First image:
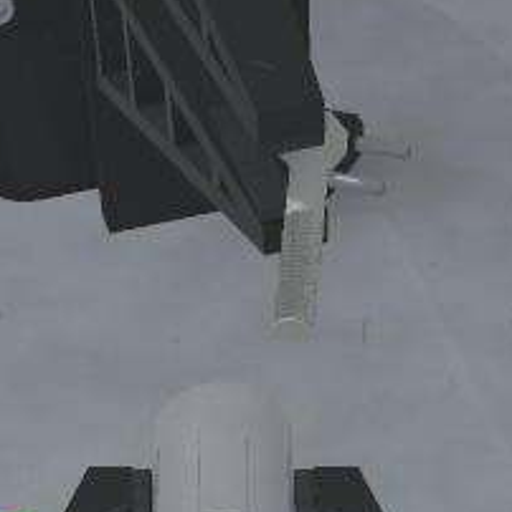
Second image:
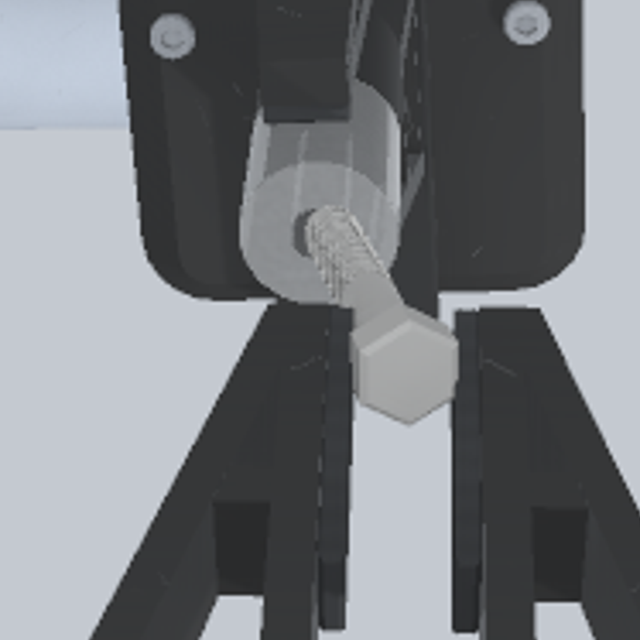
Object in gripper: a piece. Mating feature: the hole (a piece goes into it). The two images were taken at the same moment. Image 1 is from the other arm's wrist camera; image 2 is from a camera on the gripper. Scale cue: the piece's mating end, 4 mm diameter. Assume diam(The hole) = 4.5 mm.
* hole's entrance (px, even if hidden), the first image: (223, 433)
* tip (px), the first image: (292, 331)
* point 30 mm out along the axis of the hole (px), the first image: (223, 237)
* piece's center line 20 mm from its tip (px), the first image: (308, 176)
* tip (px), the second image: (330, 230)
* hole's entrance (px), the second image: (318, 234)
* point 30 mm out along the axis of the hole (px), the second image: (301, 438)
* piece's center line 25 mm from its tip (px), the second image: (404, 365)
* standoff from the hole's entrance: 12.5 mm
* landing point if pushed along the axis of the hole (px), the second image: (335, 156)
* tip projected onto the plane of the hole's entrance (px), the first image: (296, 419)
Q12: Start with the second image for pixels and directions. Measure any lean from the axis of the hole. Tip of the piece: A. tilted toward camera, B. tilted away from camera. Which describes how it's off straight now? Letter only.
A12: B
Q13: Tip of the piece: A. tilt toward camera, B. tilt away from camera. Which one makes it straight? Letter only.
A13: A
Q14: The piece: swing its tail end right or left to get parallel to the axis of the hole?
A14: left
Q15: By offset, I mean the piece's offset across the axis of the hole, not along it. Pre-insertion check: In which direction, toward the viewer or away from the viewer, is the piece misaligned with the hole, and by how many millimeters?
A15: Toward the viewer, 6.8 mm
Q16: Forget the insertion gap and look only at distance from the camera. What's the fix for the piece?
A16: Move it away from the camera.
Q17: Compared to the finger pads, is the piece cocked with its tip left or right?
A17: left
